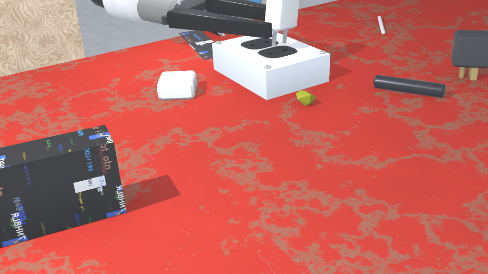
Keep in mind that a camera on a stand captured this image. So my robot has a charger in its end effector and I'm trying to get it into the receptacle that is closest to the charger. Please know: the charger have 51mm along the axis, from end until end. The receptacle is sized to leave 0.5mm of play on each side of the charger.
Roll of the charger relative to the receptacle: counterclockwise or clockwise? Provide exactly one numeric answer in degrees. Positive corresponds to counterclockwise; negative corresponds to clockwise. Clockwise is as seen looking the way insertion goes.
19
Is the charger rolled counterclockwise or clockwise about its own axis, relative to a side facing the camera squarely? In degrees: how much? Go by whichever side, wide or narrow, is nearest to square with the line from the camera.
Clockwise, 34°
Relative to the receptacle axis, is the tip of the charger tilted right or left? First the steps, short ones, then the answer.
Tip at (279, 44)
30 mm back along its center line: (281, 15)
If it were straight, that would be at (278, 15)
The difference has a component of 3.2 px right
At about 0.99 px/mm, that's 3.2 / 0.99 = 3.2 mm
Its back end leans asin(3.2 / 30) = 6° that way, so its tip points left
So: Left
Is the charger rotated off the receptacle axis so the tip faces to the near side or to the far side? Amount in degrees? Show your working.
If it were straight, the charger would be seen about 72° from end-on
It's seen about 77° from end-on
Its back end leans 77 - 72 = 5° to the far side, so its tip points to the near side
So: Near side, 5°
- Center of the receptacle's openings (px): (277, 51)
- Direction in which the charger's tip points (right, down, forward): [-0.07, 0.92, 0.39]
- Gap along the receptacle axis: 8.9 mm
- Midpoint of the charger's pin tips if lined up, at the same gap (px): (277, 43)
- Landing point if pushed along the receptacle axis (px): (279, 52)
